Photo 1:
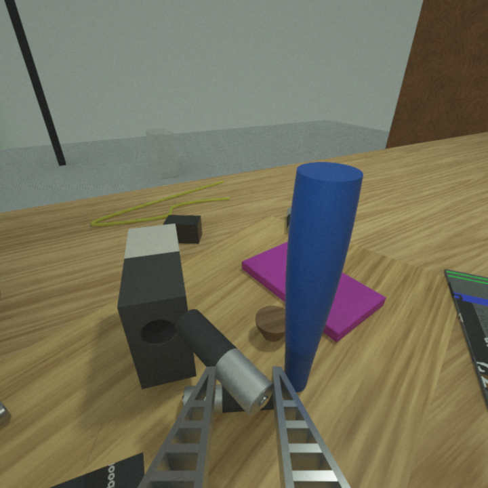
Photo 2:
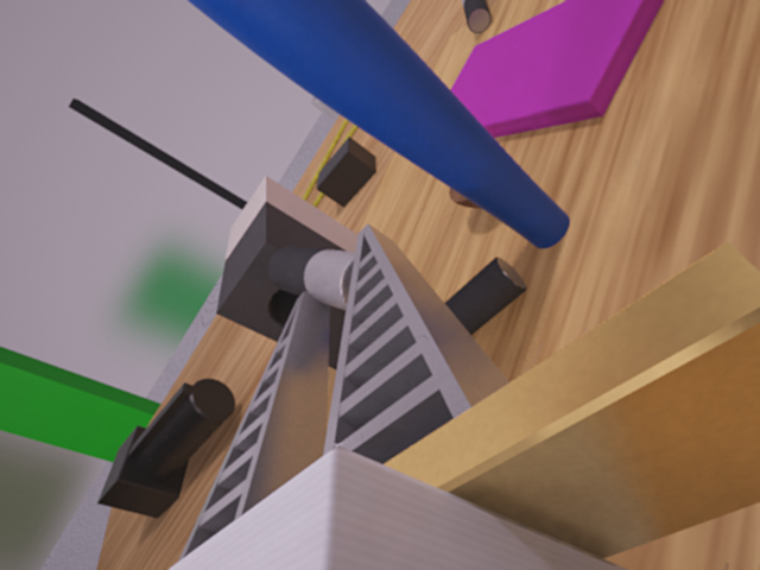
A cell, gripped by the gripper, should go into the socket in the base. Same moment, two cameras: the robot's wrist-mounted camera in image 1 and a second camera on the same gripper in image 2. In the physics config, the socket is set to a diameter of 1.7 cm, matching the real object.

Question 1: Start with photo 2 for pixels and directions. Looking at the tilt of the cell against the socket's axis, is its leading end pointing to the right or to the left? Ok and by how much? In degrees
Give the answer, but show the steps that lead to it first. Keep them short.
Leading end at (289, 268)
30 mm back along its center line: (330, 277)
If it were straight, that would be at (294, 319)
The difference has a component of 39.9 px to the right
At about 3.83 px/mm, that's 39.9 / 3.83 = 10.4 mm
Its rear end leans asin(10.4 / 30) = 20° that way, so its leading end points to the left
Answer: 20° left

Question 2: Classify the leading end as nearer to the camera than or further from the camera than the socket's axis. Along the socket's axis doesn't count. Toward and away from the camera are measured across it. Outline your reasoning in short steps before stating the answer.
Photo 2: leading end at (289, 268), socket at (294, 307)
Photo 1: leading end at (187, 321), socket at (158, 332)
Let g be the gap along the axis, d the offset away from photo 2's camera, and s the offset to the right in photo 2
s ≈ -0.2 mm
In photo 2 it looks -12.4 mm out along the axis: 0.52 g + 0.86 d = -12.4
In photo 1 it looks -3.9 mm out along the axis: 0.73 g + 0.49 d + 0.48 s = -3.9
Solving: g = 7.5 mm, d = -19.0 mm
Answer: nearer

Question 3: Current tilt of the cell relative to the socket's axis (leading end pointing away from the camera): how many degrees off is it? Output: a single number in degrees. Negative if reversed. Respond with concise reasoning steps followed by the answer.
Leading end at (289, 268)
30 mm back along its center line: (330, 277)
If it were straight, that would be at (294, 319)
The difference has a component of 31.7 px nearer to the camera
At about 3.27 px/mm, that's 31.7 / 3.27 = 9.7 mm
Its rear end leans asin(9.7 / 30) = 19° that way, so its leading end points further from the camera
Answer: 19

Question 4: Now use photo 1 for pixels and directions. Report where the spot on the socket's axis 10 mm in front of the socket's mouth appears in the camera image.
(159, 348)

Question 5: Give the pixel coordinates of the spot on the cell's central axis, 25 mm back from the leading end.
(220, 356)

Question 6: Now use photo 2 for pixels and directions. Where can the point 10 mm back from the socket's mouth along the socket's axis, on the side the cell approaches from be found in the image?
(295, 322)

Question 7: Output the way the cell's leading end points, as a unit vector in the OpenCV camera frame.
[-0.52, -0.10, 0.85]

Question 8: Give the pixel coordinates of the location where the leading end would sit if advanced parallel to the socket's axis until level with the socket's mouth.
(288, 258)

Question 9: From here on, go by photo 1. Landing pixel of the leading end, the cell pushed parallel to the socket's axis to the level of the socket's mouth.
(185, 310)
